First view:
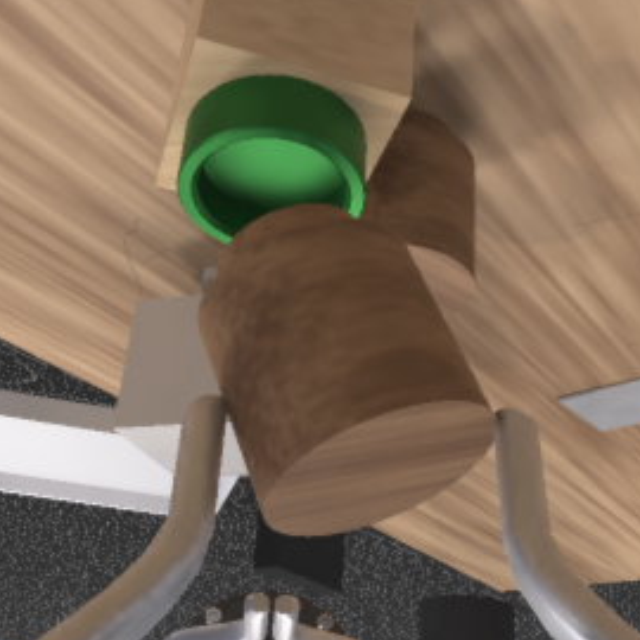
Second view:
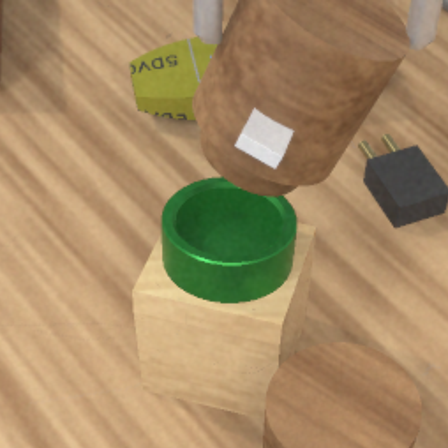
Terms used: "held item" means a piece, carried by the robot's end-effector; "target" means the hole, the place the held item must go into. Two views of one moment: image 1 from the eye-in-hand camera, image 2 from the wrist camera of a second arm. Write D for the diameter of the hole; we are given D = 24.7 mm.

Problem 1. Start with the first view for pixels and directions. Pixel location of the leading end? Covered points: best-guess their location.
[289, 256]

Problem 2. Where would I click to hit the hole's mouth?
[271, 196]

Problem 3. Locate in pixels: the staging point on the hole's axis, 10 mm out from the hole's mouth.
[267, 243]

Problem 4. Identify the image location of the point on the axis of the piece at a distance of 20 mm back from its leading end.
[333, 360]

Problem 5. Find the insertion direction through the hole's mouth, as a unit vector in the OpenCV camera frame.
[0.03, -0.81, 0.58]

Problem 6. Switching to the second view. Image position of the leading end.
[249, 159]

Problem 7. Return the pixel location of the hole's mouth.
[229, 217]

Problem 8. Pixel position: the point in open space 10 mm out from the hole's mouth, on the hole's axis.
[231, 182]

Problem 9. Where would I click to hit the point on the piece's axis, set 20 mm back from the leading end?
[290, 84]

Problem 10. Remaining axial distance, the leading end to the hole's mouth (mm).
14.4 mm

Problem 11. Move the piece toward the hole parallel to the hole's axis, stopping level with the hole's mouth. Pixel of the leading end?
[245, 211]

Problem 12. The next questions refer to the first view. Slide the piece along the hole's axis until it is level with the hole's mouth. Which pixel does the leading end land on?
[294, 187]

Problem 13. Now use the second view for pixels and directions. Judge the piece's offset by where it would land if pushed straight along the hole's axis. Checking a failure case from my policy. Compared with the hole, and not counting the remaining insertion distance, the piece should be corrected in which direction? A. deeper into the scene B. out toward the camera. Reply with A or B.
B

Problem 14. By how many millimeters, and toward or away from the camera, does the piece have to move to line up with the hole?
2.7 mm toward the camera.

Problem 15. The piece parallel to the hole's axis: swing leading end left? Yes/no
no

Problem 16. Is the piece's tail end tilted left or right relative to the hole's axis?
right

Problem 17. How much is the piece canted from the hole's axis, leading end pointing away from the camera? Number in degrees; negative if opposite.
-1
